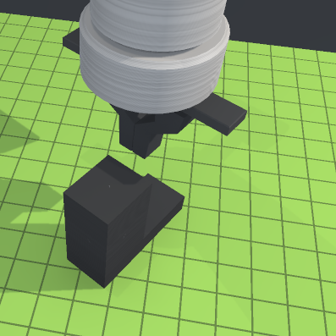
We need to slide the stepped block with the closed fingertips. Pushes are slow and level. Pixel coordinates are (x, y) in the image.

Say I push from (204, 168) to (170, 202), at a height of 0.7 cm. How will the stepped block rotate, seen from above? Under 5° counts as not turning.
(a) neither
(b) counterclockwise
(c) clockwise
a
